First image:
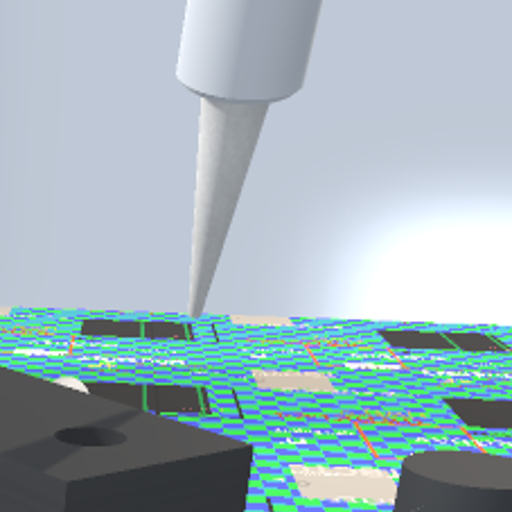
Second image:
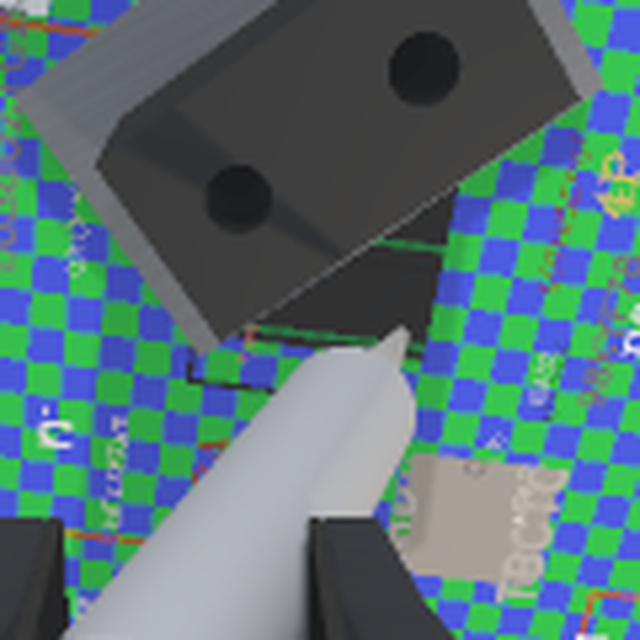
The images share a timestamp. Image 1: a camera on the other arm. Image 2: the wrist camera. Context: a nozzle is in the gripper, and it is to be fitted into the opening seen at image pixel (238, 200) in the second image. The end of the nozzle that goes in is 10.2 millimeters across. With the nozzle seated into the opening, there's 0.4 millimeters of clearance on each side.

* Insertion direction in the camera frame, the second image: [0.00, -0.43, 0.90]
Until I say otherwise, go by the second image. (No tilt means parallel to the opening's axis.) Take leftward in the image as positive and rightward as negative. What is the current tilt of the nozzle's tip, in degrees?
-19°
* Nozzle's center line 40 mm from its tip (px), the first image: [244, 52]
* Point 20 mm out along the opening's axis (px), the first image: [101, 298]
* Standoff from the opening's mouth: 14 mm
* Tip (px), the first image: [194, 315]
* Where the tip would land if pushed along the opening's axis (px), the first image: [185, 398]
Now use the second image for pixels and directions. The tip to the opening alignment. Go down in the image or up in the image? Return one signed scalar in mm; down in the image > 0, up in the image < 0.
-18
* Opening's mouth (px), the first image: [90, 436]
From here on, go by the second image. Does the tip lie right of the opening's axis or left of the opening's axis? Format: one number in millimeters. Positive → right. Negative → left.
26
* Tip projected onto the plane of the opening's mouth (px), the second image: [391, 311]
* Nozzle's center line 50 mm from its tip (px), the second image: [324, 446]
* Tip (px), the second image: [402, 334]
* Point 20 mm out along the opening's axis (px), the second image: [241, 225]
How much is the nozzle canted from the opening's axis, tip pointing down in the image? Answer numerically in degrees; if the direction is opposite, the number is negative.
-1
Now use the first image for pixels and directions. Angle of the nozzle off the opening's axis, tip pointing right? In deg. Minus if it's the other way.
-3
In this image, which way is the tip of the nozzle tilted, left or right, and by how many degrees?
Left, 3 degrees
